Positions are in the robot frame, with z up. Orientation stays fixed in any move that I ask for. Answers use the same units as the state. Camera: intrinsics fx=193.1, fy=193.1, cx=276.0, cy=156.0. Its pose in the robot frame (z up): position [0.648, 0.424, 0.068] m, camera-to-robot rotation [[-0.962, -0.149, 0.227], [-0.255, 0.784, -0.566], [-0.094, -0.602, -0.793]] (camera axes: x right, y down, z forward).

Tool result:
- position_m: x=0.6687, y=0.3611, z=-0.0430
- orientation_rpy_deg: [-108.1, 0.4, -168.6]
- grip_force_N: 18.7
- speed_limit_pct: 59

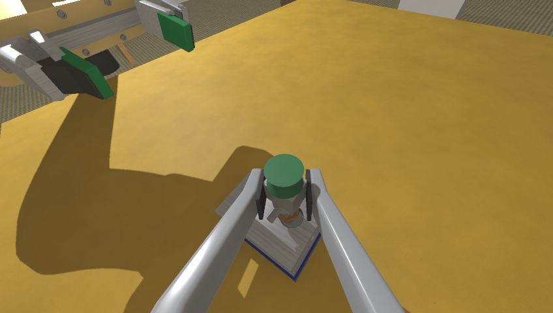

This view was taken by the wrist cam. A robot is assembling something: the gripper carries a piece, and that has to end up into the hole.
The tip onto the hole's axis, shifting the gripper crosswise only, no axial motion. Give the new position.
x=0.6669, y=0.3599, z=-0.0429
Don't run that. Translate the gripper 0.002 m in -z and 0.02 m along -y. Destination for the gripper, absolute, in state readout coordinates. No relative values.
x=0.6687, y=0.3411, z=-0.0450
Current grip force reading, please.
18.7 N
